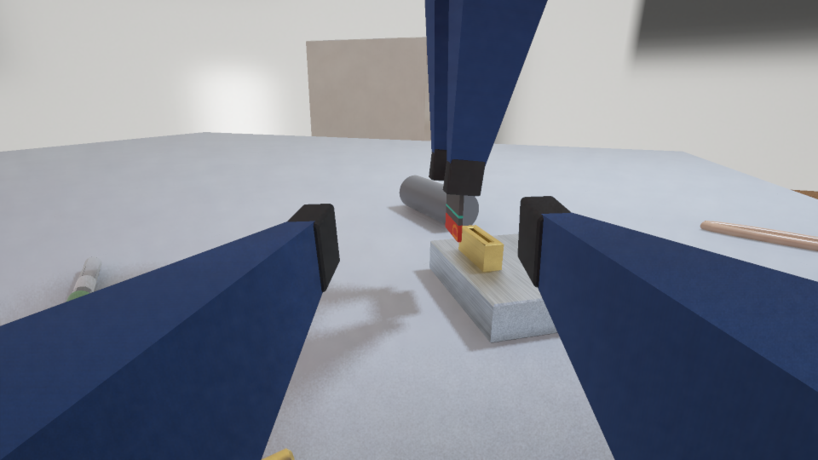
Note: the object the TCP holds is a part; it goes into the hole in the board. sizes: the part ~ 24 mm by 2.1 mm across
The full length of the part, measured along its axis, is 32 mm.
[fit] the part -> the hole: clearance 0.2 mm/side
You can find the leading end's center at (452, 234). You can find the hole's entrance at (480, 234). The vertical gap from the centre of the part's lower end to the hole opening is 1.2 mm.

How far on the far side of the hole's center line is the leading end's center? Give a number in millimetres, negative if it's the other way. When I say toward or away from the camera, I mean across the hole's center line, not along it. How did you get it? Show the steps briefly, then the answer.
Leading end at (452, 234), hole at (480, 234)
Gap along the axis ≈ 1.2 mm
Pushed straight in, it lands at (452, 236)
Its miss has a component of 4.2 px to the near side
Scale that way ≈ 0.62 px/mm
Offset = 4.2 / 0.62 = 6.8 mm
So: -6.8

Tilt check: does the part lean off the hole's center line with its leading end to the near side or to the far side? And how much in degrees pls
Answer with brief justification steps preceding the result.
If it were straight, the part would be seen about 72° from end-on
It's seen about 72° from end-on
Its tail end leans 72 - 72 = 0°
So: 0°

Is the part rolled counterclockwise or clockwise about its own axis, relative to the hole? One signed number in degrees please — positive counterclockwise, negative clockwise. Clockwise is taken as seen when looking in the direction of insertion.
-7

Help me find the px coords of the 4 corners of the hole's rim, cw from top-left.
(468, 227), (473, 227), (493, 241), (488, 242)

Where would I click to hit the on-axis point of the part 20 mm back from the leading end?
(454, 195)

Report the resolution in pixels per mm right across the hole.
2.0

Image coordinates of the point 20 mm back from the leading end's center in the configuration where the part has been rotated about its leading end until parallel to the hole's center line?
(454, 195)
